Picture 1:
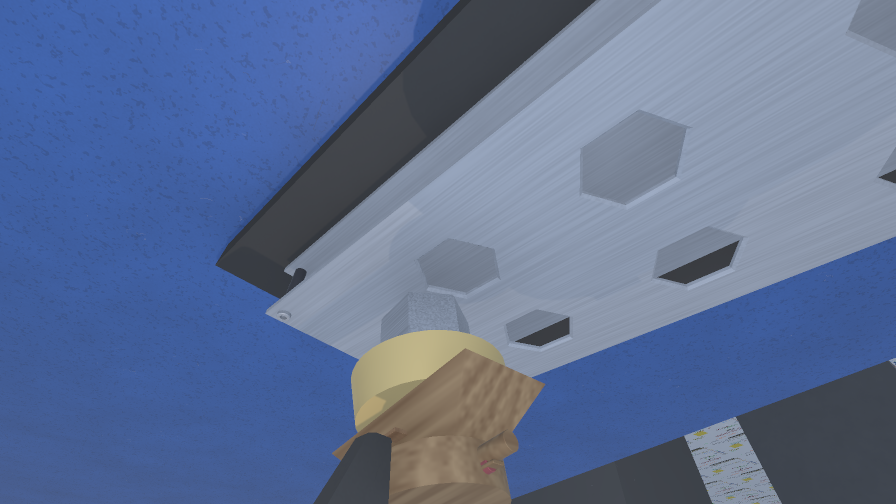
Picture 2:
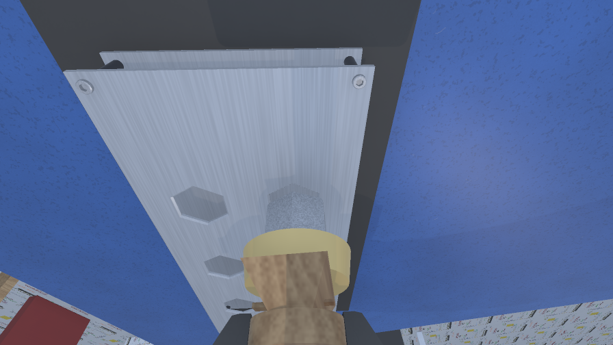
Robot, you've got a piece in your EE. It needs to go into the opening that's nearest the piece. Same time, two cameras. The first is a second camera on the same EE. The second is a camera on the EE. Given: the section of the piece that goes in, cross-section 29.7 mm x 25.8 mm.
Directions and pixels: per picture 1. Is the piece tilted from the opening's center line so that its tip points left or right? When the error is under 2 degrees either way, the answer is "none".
left

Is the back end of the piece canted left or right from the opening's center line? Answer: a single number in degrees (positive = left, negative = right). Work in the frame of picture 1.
-6
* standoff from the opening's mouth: 15.3 mm

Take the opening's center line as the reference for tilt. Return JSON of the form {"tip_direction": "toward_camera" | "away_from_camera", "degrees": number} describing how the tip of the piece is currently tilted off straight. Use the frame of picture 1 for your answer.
{"tip_direction": "away_from_camera", "degrees": 5}

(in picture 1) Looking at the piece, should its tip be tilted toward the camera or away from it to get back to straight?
toward
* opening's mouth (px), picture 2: (293, 204)
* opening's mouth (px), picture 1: (458, 270)

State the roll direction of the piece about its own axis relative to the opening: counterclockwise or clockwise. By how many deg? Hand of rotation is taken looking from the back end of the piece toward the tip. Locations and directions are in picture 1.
7 degrees counterclockwise
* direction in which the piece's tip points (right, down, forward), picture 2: [-0.02, -0.73, 0.68]
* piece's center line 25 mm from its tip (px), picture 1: (429, 384)
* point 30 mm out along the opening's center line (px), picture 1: (459, 344)
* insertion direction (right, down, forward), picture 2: [-0.04, -0.64, 0.77]
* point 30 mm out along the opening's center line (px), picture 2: (293, 251)
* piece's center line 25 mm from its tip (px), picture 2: (297, 259)
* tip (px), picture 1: (425, 318)

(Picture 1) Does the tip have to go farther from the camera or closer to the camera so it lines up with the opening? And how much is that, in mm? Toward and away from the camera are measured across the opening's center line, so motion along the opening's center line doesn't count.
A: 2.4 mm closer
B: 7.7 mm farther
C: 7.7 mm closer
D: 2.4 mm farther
C

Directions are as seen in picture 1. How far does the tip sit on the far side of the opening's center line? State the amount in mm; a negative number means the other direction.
7.7
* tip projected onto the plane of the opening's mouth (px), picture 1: (427, 284)
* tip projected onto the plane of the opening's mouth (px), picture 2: (297, 187)
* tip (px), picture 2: (297, 209)
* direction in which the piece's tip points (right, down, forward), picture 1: [-0.09, -0.62, 0.78]
